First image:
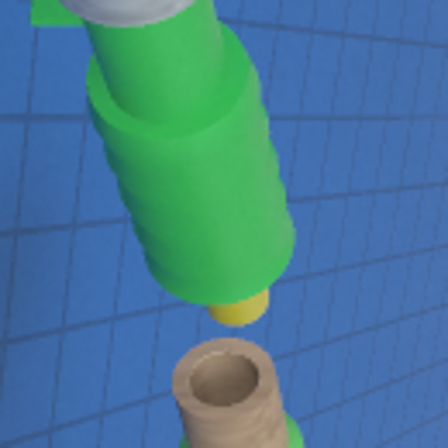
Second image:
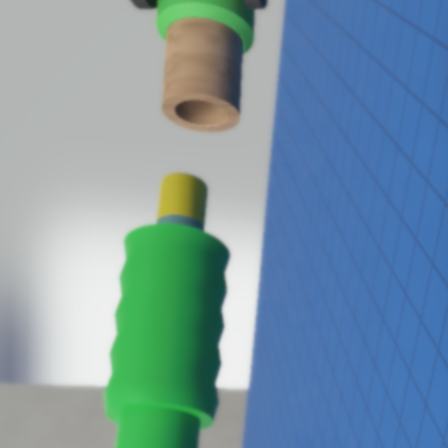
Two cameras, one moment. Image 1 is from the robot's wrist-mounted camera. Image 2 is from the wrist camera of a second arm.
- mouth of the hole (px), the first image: [223, 378]
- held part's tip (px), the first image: [237, 299]
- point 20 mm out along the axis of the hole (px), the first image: [193, 251]
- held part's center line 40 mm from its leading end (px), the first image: [157, 40]
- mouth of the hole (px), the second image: [201, 113]
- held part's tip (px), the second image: [184, 185]
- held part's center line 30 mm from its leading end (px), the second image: [164, 376]
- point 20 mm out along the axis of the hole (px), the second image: [194, 243]
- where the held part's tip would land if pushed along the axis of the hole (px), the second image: [188, 122]
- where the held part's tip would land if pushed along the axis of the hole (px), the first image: [250, 359]

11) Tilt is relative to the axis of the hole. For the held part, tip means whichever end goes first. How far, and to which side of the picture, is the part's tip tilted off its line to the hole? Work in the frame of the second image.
2° to the right

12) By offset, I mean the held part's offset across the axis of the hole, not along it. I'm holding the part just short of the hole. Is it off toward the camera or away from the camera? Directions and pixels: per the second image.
It's off away from the camera.

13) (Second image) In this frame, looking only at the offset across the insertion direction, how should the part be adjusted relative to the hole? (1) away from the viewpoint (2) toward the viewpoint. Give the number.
2

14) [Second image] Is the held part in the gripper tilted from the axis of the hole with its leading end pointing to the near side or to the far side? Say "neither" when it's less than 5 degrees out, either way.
far side

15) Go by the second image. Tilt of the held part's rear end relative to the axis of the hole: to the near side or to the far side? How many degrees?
near side, 9 degrees

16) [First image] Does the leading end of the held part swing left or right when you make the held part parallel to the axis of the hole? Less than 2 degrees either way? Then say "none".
left

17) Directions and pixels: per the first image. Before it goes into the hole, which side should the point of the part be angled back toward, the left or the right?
It should be angled back toward the left.
